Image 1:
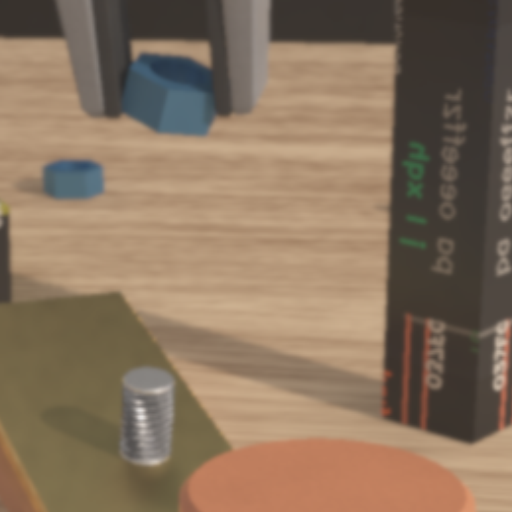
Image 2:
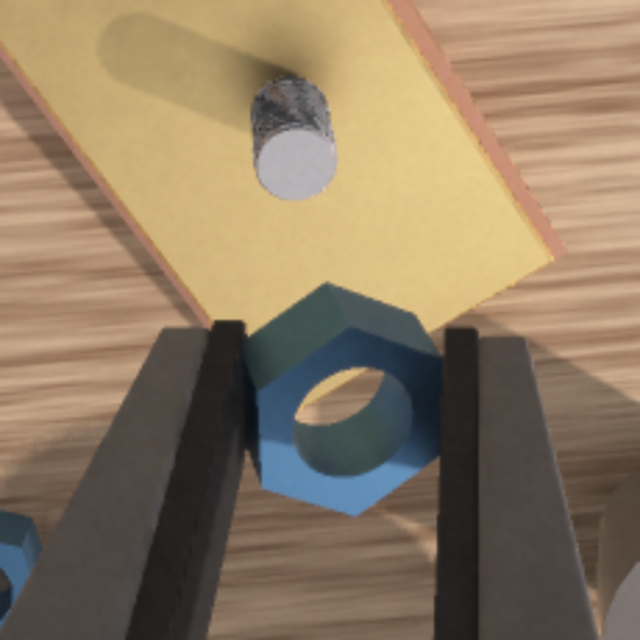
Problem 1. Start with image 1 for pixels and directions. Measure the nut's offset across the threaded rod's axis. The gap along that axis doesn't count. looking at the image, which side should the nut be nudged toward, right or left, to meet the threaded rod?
left
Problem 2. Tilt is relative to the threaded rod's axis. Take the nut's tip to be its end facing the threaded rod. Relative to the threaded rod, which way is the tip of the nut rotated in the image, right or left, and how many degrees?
Left, 10 degrees
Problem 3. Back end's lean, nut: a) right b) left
a
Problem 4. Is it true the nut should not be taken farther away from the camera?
Yes
